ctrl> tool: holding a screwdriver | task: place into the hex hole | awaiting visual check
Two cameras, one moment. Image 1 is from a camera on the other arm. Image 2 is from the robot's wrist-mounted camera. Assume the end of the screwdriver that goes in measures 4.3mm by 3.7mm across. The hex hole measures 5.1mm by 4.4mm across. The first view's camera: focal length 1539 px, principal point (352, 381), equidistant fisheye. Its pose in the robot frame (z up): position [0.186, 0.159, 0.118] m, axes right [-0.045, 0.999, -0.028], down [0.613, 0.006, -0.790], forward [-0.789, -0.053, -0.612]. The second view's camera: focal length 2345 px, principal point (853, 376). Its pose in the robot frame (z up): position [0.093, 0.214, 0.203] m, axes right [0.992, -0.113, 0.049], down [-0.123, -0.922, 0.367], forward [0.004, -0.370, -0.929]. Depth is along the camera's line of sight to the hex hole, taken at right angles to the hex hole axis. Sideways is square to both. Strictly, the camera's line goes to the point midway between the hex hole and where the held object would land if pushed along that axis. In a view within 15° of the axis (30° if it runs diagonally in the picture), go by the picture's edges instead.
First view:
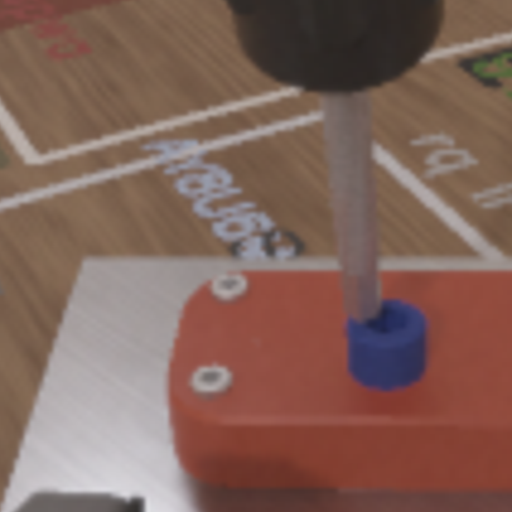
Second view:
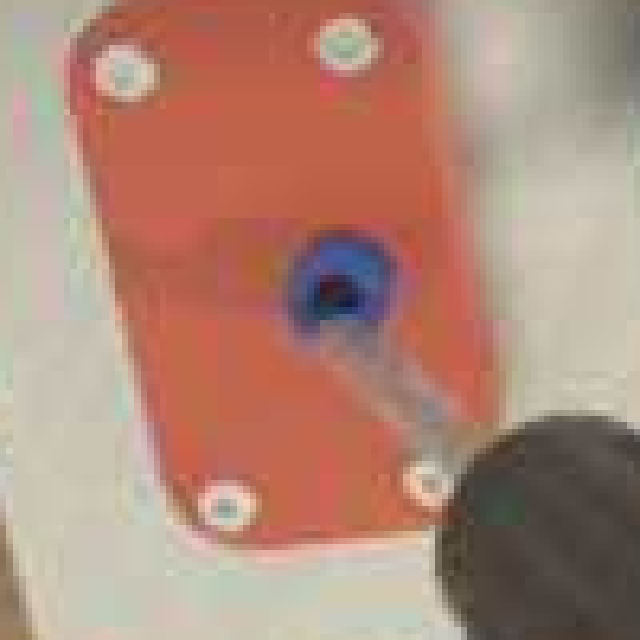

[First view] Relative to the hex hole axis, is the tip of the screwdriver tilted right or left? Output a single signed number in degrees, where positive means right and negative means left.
1
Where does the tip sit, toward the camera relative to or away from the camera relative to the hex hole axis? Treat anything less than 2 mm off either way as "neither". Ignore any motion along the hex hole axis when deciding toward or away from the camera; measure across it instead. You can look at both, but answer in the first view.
neither
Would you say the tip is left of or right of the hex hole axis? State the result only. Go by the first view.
Left
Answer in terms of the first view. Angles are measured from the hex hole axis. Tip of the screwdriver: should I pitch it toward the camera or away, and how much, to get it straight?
Toward, 26°
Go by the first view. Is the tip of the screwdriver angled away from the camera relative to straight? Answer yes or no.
yes
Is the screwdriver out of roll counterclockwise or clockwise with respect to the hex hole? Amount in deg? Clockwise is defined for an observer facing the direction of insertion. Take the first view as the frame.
Can't tell exactly from this view: probably between 29° clockwise and 1° clockwise. A closer look or another angle would help.
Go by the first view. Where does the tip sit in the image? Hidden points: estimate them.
(362, 306)
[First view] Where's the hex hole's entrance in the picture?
(386, 320)
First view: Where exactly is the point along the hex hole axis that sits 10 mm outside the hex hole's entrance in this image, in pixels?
(384, 241)
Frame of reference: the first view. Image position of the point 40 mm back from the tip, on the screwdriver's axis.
(343, 74)
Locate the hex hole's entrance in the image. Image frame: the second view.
(334, 301)
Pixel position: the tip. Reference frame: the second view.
(338, 337)
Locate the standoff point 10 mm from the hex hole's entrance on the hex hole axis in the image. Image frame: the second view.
(314, 345)
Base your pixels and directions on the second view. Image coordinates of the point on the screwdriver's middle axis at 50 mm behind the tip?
(570, 547)
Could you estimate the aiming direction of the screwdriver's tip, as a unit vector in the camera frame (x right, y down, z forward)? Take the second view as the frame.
[-0.48, -0.28, 0.83]
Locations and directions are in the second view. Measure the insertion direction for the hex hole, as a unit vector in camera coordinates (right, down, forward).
[-0.05, -0.37, 0.93]
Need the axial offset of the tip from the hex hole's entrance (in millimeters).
1.9 mm
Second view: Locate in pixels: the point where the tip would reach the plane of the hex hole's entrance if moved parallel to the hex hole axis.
(342, 329)
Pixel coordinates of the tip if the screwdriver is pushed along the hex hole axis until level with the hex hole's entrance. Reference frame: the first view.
(363, 320)
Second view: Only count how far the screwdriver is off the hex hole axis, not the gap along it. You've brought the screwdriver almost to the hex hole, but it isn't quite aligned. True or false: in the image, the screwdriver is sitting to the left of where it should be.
False
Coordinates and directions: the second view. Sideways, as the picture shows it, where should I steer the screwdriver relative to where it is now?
Further left
